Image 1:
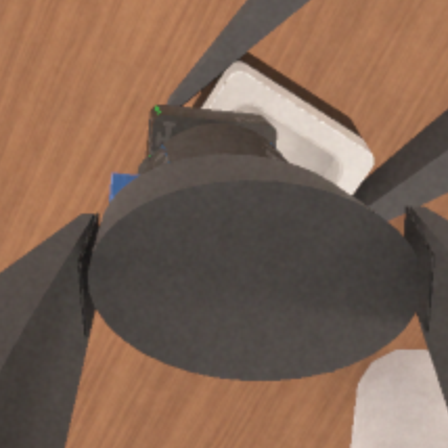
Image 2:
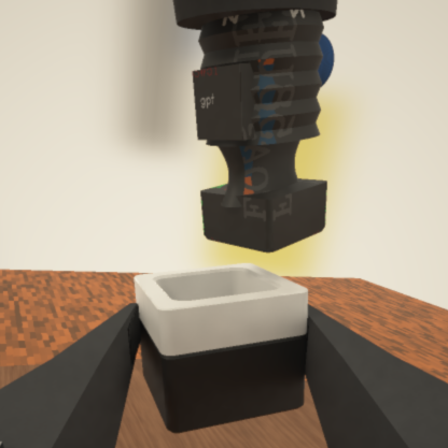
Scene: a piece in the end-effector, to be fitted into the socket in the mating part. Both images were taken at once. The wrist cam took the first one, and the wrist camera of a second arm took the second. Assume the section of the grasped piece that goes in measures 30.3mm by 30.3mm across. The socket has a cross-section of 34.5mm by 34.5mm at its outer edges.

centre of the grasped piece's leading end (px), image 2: x=263, y=234
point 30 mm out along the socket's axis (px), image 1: x=266, y=221
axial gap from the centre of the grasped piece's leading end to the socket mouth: 14.2 mm
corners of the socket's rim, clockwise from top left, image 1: x=242, y=99, x=346, y=165, x=276, y=261, x=176, y=201
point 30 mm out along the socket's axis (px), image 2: x=210, y=189
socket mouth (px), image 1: x=260, y=183
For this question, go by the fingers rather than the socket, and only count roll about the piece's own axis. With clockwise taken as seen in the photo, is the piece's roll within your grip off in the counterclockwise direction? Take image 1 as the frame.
No
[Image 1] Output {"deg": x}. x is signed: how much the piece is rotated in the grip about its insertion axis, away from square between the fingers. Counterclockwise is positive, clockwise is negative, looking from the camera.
{"deg": -8.7}
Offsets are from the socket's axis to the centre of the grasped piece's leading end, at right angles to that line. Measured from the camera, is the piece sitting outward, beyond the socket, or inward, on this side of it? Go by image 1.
Inward
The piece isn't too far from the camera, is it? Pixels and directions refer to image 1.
No, it isn't.
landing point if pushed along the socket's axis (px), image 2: x=263, y=275
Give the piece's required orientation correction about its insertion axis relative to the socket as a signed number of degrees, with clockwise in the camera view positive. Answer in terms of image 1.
25.2°
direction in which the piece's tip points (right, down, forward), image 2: [0.09, 0.89, 0.45]
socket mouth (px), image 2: x=213, y=281
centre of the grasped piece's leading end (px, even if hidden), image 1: x=202, y=165
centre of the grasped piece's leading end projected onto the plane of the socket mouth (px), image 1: x=202, y=150
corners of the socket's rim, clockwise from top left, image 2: x=152, y=276, x=241, y=267, x=283, y=287, x=176, y=301
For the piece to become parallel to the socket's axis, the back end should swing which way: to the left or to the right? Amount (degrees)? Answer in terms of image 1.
7.6 degrees left
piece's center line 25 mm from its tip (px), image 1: x=214, y=190
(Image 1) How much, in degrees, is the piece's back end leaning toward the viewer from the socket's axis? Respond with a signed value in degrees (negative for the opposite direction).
2.9
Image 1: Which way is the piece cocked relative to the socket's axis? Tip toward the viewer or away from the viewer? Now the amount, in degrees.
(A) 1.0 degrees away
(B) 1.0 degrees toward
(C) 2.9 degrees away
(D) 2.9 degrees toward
C
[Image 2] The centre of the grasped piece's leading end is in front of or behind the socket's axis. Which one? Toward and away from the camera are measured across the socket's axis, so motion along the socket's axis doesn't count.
behind
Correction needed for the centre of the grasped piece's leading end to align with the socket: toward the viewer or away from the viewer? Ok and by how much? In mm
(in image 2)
7.4 mm toward
